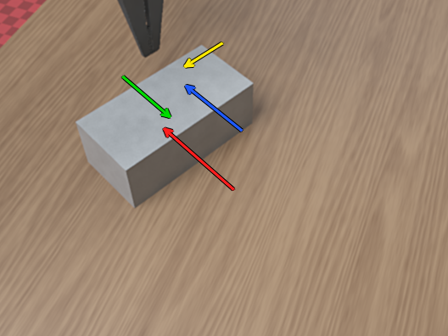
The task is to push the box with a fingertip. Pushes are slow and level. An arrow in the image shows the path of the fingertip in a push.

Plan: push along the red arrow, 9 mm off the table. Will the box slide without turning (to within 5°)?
Yes
